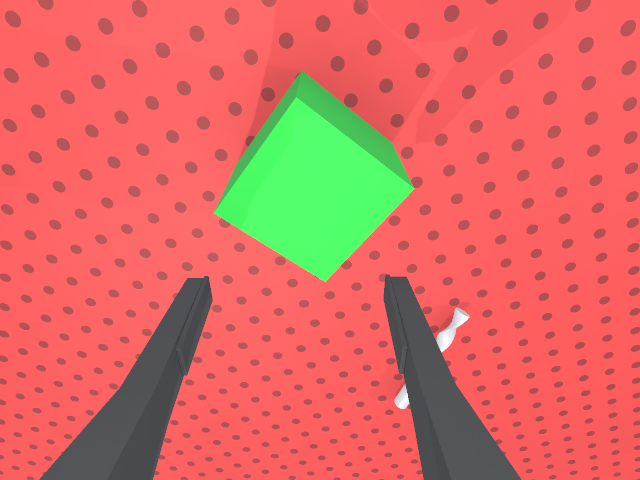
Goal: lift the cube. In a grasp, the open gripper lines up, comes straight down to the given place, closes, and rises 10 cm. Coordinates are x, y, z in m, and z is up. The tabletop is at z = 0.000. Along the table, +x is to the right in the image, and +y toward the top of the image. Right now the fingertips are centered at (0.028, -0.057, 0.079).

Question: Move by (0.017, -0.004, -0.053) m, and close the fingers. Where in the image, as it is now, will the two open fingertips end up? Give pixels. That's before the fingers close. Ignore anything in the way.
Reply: (263, 235) and (400, 233)

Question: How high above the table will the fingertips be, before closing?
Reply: 0.026 m

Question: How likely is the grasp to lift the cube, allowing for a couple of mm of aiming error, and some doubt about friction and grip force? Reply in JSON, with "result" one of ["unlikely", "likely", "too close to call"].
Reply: {"result": "unlikely"}

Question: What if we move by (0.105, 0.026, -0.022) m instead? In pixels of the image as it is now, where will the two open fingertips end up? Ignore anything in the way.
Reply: (446, 211) and (613, 210)

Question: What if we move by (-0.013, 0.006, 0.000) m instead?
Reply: (179, 277) and (355, 276)

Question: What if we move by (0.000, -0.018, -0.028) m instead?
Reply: (227, 282) and (374, 281)
